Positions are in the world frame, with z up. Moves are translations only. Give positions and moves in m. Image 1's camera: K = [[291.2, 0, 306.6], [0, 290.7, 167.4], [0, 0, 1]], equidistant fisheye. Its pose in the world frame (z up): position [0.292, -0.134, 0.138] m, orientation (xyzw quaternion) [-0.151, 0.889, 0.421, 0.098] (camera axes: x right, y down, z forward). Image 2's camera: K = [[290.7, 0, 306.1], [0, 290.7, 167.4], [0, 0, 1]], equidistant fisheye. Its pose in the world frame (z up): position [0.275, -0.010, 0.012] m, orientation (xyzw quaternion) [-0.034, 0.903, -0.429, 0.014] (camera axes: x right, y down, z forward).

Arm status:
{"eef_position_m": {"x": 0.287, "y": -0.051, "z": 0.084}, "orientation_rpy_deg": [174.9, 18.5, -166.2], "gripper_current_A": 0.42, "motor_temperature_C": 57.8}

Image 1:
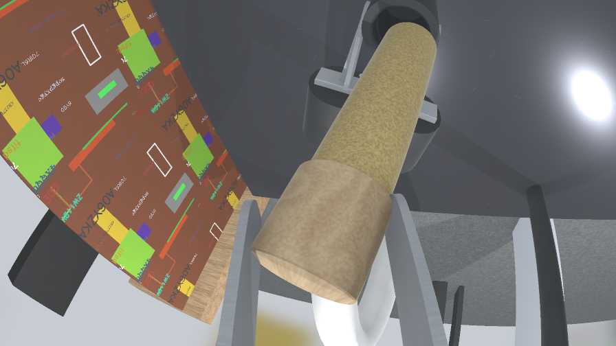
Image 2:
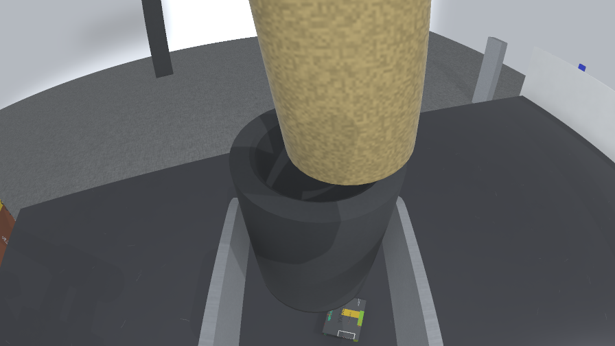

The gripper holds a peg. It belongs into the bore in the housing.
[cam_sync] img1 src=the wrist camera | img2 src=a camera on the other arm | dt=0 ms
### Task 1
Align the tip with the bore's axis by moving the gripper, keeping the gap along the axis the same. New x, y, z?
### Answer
{"x": 0.295, "y": -0.053, "z": 0.084}

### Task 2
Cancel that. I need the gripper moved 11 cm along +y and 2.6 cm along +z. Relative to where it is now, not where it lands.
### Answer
{"x": 0.000, "y": 0.110, "z": 0.026}
